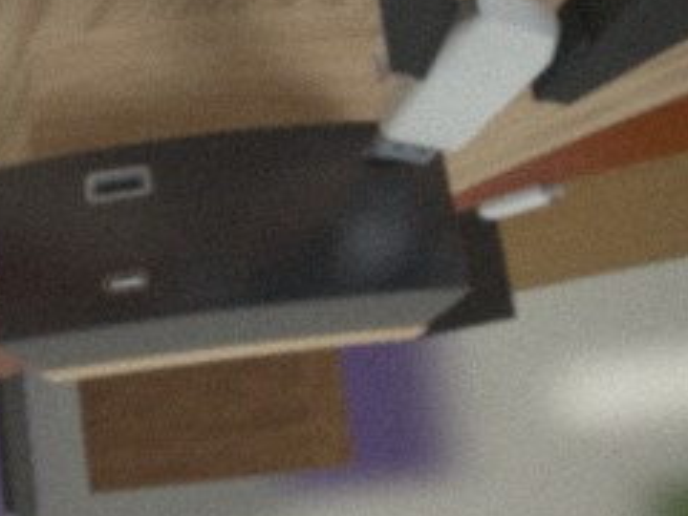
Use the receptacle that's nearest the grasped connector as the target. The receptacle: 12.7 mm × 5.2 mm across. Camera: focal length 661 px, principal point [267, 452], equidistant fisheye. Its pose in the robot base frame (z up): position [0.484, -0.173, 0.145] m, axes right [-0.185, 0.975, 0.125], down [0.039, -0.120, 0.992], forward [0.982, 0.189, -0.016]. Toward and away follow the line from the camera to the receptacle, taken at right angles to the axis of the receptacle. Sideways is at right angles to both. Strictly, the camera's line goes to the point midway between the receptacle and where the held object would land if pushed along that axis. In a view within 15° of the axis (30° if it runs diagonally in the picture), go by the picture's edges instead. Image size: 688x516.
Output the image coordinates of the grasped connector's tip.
[400, 150]

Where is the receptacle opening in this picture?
[390, 156]

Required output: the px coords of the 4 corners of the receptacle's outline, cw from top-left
[361, 148], [415, 146], [419, 165], [365, 168]

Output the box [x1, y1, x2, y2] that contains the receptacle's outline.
[361, 146, 419, 168]

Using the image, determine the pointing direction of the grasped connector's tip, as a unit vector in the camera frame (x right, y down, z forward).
[-0.15, -0.01, 0.99]

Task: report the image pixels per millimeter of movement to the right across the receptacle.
4.4

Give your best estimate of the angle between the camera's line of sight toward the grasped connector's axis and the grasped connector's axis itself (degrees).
32.7

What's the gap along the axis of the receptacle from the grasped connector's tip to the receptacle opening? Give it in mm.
8.4 mm

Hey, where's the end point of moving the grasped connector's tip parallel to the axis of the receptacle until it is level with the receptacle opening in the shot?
[392, 166]

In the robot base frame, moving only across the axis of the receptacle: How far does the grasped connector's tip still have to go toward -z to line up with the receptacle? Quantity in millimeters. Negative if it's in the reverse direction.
2.6

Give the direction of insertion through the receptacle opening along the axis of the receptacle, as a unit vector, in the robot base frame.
[0.99, 0.15, 0.00]

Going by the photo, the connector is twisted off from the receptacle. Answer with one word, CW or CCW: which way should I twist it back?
CCW

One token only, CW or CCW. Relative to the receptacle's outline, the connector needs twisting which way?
CCW

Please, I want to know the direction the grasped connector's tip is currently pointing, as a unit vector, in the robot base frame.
[1.00, 0.04, -0.04]

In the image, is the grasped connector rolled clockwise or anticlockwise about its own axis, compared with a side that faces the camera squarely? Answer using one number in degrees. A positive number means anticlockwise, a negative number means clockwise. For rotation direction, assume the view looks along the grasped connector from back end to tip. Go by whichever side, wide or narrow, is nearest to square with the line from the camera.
33.7

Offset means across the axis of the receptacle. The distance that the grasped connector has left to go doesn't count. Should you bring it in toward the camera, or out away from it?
Out away from it

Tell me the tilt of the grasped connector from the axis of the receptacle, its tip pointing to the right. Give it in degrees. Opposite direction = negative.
-6.5

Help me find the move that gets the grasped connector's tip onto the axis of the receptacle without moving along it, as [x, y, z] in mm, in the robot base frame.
[0.0, 0.1, -2.6]

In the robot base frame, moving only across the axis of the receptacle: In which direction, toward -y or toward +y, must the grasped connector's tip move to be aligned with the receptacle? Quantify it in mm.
0.1 mm +y
